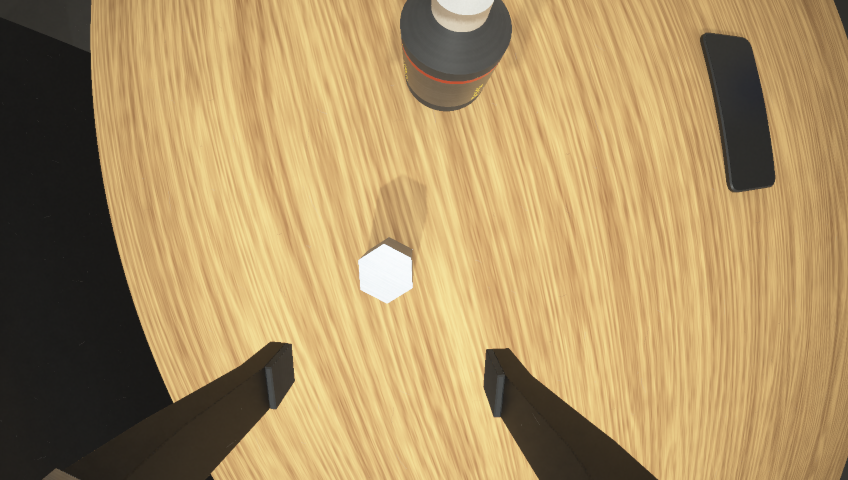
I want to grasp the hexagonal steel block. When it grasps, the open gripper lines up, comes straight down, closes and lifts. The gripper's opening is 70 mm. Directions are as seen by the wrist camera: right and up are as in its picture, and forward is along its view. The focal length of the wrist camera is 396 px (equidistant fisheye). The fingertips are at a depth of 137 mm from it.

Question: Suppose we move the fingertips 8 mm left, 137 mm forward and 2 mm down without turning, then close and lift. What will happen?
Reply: The fingers miss it, and close on air.
